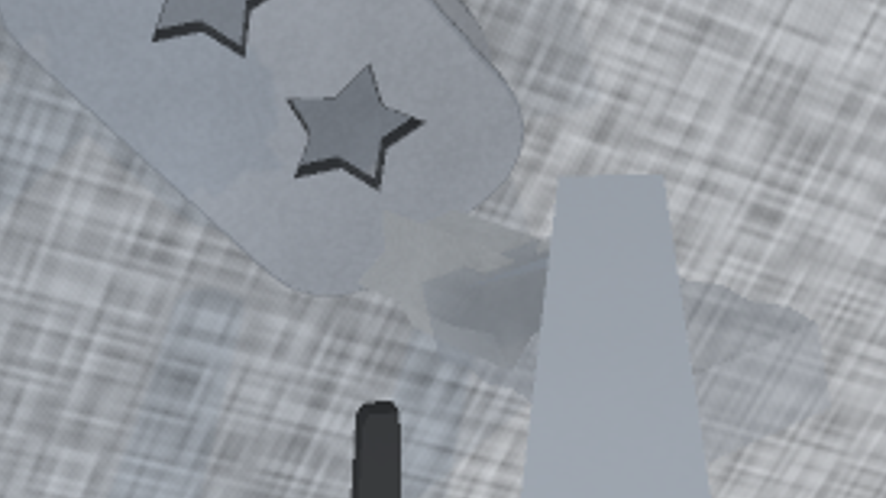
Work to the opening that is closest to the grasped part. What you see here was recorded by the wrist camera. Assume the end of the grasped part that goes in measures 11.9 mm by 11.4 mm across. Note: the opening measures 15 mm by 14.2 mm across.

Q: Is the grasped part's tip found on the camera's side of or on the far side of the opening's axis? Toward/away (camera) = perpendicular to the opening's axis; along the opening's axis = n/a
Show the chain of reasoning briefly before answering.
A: Tip at x=413, y=261, opening at x=351, y=131
Gap along the axis ≈ 29.7 mm
Pushed straight in, it lands at x=363, y=120
Its miss has a component of 6.5 px towards the camera
Scale that way ≈ 8.19 px/mm
Offset = 6.5 / 8.19 = 0.8 mm
=> Camera's side
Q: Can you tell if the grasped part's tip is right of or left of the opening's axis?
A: Right
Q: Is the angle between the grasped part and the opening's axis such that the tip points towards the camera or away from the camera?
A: Away
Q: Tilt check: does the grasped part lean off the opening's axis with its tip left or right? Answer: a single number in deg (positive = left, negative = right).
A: 21
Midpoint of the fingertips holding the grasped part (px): x=612, y=288
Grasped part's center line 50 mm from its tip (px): x=706, y=378
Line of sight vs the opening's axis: 29°
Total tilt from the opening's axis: 25°
